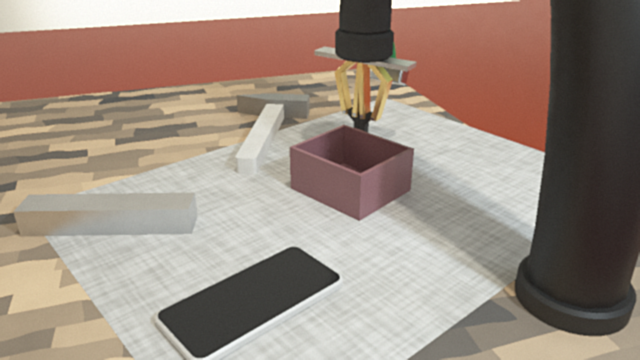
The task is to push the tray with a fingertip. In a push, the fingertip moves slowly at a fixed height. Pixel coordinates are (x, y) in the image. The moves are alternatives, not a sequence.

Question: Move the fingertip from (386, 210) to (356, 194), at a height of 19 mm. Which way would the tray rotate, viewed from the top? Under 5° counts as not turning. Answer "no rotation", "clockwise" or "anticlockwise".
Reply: clockwise

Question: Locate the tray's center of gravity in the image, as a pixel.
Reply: (350, 173)

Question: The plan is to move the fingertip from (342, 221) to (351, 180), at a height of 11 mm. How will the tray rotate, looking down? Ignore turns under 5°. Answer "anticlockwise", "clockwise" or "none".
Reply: anticlockwise

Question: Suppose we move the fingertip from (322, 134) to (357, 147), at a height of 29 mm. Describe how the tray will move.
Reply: It slides, and turns clockwise by about 15° (seen from above).

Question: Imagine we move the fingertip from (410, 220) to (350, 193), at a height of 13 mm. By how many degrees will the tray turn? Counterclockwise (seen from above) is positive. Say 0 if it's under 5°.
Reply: -19

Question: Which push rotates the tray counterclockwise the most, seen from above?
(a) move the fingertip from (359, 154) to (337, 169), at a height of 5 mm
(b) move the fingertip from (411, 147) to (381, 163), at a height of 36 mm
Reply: (a)

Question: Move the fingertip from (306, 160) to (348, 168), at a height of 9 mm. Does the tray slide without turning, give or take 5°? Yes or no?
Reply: No

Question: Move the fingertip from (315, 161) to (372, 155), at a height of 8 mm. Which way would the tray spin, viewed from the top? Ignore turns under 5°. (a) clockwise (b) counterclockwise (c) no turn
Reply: a
